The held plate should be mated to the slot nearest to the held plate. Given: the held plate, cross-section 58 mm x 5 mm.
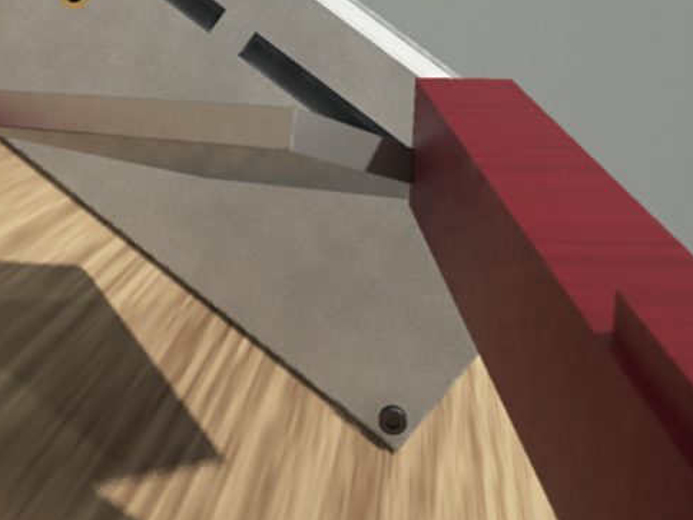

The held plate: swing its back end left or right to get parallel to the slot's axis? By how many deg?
right, 22°

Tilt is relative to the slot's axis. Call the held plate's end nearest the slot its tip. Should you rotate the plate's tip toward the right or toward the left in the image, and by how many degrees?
Toward the left, 22°

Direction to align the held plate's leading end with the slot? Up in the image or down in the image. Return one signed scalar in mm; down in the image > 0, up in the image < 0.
-3.3

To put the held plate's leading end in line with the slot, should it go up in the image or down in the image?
up

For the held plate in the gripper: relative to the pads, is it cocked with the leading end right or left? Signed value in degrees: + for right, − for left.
31

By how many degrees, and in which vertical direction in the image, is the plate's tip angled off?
17° down

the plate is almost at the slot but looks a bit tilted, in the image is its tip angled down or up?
its tip is angled down.

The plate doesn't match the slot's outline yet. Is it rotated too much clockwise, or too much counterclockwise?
It's rotated too much counterclockwise.
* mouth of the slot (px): (357, 127)
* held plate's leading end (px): (344, 178)
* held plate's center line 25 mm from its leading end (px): (282, 163)
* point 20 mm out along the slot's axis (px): (354, 145)

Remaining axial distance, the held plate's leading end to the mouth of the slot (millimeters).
Hard to tell when looking along the axis: probably 31 to 57 mm. A side view would settle it.
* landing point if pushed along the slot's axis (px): (351, 142)
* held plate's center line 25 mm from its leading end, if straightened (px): (337, 212)
